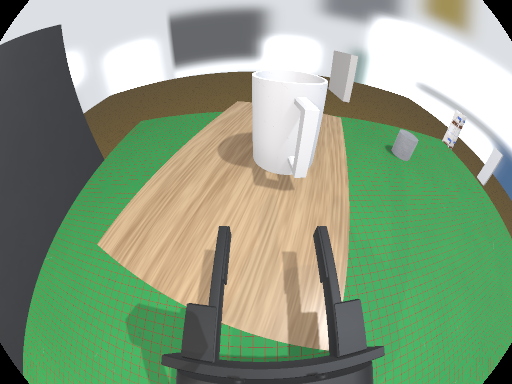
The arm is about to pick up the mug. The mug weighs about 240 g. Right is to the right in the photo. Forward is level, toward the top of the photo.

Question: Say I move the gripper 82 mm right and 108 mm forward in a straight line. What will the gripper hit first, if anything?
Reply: The mug
